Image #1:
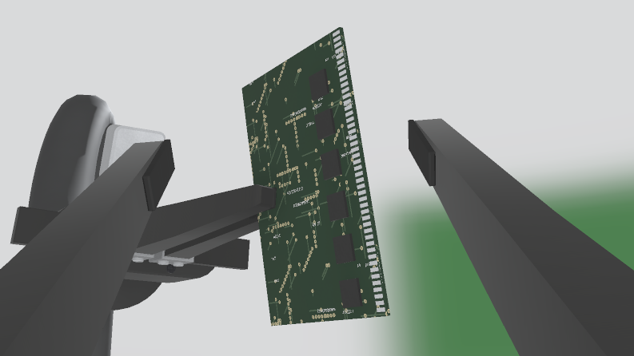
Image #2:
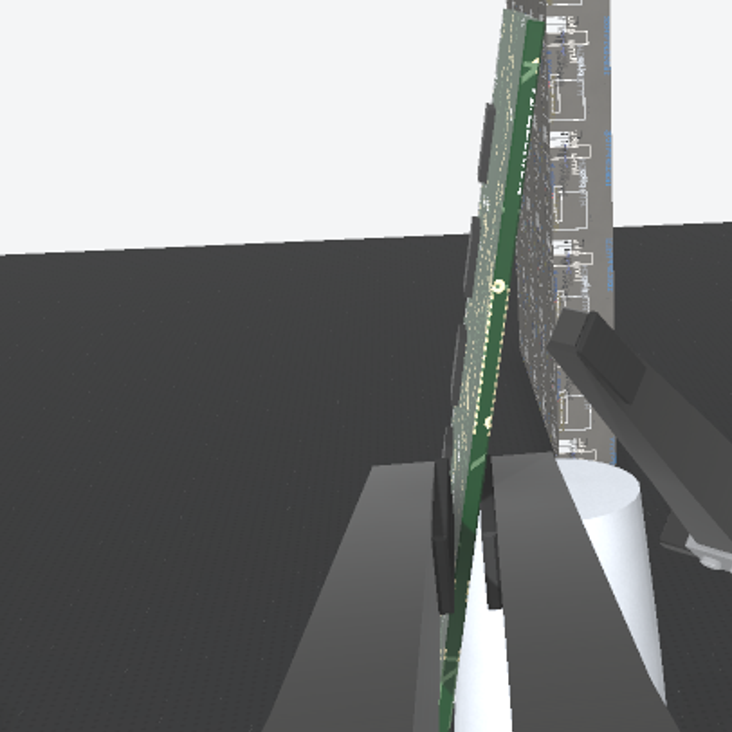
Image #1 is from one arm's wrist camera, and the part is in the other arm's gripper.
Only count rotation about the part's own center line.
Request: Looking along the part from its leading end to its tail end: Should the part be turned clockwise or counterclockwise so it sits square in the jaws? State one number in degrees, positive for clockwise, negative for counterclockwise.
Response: 12

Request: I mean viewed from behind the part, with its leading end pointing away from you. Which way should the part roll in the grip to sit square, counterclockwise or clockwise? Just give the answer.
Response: Counterclockwise

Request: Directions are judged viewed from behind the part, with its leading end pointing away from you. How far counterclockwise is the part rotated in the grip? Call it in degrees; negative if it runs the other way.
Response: -12

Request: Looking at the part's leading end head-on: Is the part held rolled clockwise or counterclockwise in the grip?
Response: Counterclockwise

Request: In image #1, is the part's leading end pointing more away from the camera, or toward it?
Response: Toward
